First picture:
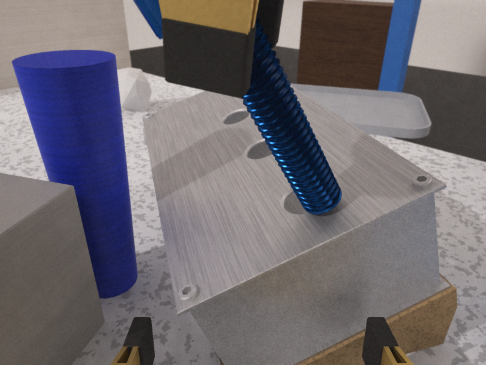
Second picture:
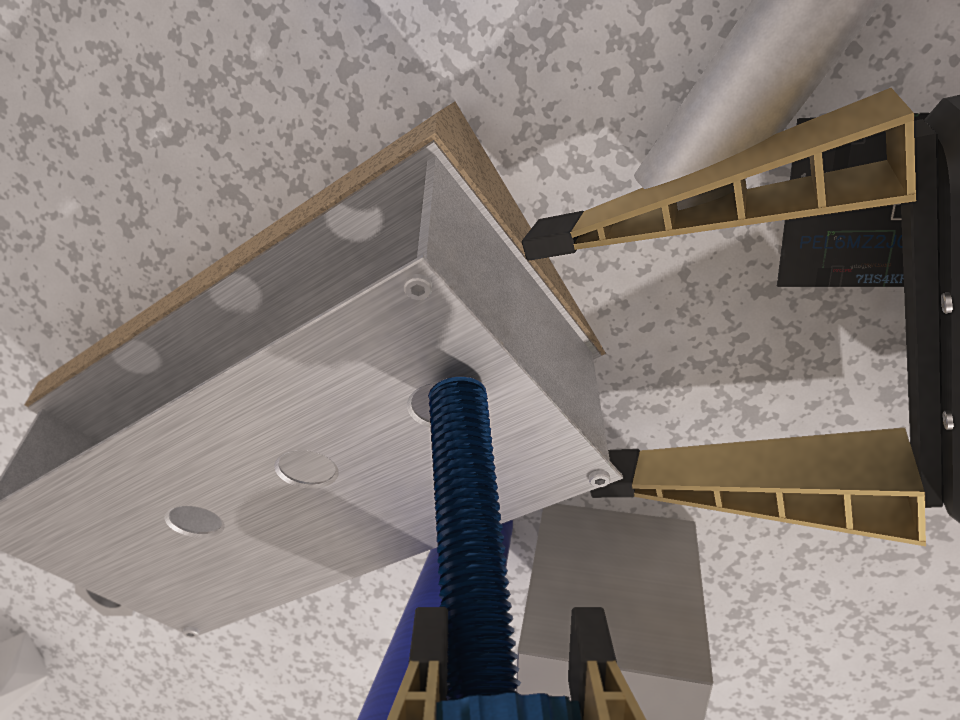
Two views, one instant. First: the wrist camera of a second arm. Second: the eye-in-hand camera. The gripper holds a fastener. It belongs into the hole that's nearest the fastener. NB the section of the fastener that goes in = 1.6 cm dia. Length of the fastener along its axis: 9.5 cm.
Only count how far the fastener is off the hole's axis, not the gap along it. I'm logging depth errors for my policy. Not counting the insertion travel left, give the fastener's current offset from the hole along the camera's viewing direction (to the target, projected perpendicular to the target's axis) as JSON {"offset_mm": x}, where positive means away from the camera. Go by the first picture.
{"offset_mm": -7}
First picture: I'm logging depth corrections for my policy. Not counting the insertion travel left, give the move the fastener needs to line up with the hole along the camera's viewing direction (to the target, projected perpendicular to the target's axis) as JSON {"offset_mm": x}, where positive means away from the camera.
{"offset_mm": 7}
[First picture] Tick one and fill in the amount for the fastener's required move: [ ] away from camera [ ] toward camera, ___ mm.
Away from camera, 7 mm
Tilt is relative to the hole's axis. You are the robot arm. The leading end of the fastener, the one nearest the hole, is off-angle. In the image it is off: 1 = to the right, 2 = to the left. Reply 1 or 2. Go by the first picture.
1
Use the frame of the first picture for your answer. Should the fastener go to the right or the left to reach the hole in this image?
The left
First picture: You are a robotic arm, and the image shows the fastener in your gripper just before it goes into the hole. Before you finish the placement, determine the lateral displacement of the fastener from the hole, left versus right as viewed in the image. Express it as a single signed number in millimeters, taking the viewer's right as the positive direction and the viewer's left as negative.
+7 mm
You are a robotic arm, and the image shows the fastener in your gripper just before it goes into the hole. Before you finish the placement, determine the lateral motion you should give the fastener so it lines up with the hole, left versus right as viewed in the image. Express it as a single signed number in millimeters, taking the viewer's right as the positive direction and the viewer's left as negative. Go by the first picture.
-7 mm
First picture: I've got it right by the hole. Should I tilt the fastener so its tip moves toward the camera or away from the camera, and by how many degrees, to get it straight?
Tip toward the camera, 2.2°
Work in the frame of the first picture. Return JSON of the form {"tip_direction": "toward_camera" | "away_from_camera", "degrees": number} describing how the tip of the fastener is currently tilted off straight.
{"tip_direction": "away_from_camera", "degrees": 2.2}
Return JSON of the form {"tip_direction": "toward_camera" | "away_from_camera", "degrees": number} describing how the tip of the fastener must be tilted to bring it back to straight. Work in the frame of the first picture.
{"tip_direction": "toward_camera", "degrees": 2.2}
